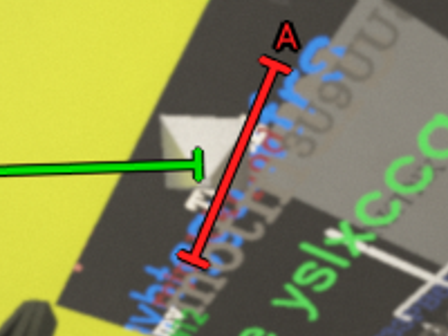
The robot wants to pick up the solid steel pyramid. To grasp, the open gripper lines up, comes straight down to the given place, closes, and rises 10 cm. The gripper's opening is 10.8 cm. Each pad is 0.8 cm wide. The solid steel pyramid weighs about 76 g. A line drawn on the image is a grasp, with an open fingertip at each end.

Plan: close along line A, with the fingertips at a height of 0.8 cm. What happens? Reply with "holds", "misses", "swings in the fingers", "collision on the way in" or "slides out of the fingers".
slides out of the fingers
